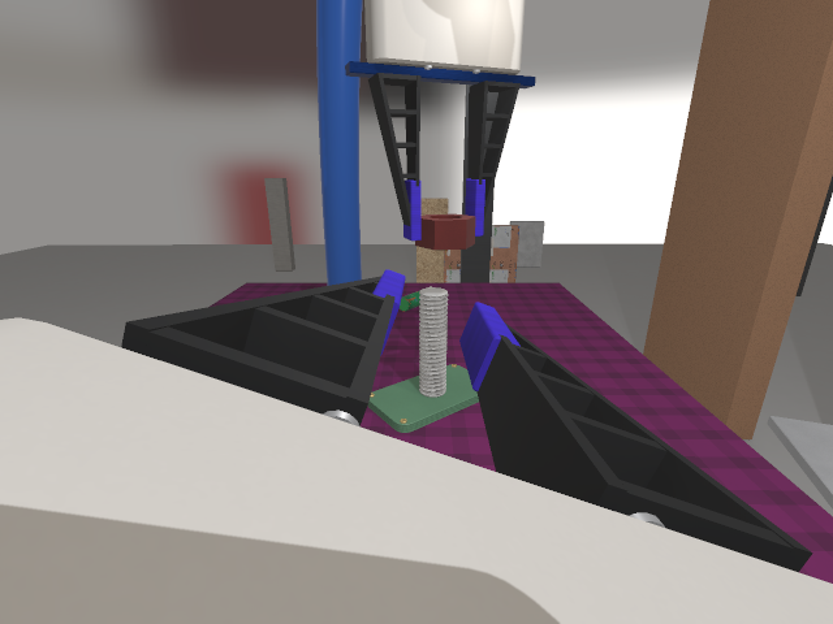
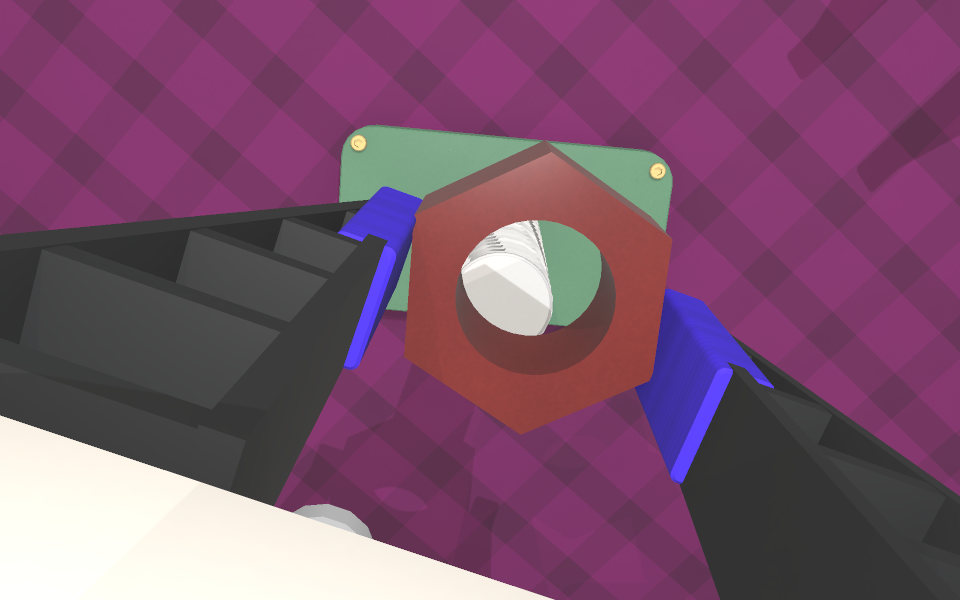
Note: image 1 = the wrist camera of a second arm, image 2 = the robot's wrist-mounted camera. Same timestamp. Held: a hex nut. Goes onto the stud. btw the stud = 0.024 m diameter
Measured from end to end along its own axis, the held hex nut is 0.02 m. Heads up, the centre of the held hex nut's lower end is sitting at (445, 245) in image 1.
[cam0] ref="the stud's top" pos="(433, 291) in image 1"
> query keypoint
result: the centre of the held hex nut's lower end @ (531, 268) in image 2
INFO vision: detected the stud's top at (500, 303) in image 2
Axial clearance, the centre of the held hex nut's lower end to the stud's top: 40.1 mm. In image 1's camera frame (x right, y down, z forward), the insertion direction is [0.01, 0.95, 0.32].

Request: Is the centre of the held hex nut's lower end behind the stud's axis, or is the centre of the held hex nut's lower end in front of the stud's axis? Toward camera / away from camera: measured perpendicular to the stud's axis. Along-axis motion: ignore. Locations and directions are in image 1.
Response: in front

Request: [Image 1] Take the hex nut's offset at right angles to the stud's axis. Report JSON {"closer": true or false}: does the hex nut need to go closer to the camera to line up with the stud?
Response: {"closer": false}
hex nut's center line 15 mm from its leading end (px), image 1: (445, 224)
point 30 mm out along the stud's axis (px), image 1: (433, 254)
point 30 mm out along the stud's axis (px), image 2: (500, 345)
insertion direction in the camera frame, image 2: [0.02, -0.25, 0.97]
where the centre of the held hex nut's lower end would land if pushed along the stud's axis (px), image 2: (525, 226)
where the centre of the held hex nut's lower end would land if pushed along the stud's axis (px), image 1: (444, 297)

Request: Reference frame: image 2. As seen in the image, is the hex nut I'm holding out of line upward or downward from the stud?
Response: upward

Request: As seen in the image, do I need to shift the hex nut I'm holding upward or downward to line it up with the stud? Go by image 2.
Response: downward
